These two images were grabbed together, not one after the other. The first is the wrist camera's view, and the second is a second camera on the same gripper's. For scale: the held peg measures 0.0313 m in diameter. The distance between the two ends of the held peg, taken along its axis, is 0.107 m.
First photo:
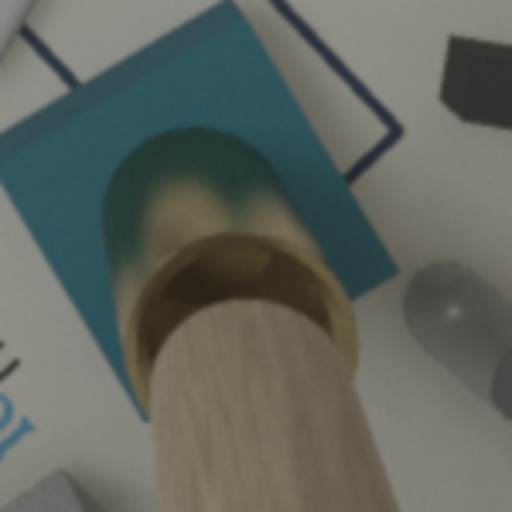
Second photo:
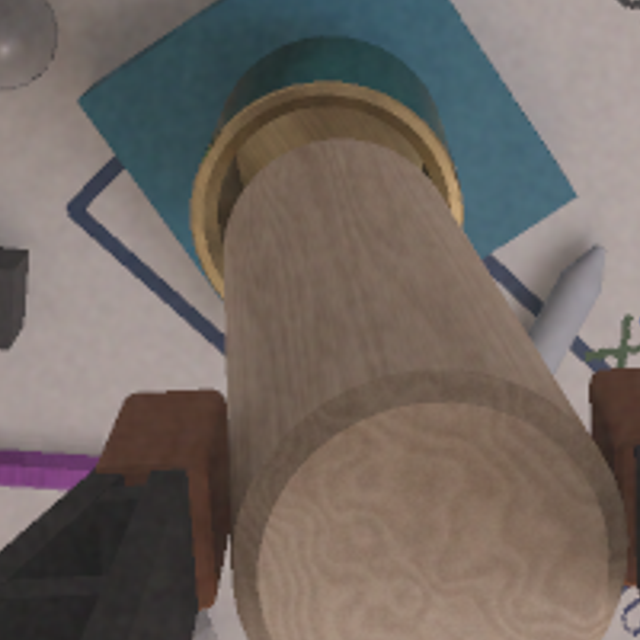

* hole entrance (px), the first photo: (242, 348)
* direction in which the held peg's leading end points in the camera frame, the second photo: [-0.13, -0.22, 0.97]
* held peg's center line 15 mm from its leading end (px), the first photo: (262, 451)
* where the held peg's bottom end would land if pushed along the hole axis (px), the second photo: (339, 223)

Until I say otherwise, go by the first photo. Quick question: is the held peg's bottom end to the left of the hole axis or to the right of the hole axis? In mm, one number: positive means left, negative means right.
1

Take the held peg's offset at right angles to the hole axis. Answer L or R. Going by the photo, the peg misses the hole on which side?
L

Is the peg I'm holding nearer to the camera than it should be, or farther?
It's nearer than it should be.

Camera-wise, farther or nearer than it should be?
Nearer
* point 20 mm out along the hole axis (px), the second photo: (325, 251)
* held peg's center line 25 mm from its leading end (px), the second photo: (353, 297)
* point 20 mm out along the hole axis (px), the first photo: (267, 416)
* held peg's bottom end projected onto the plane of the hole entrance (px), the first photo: (231, 342)
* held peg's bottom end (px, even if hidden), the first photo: (250, 393)
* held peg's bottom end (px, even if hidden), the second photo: (339, 250)
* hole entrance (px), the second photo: (327, 217)
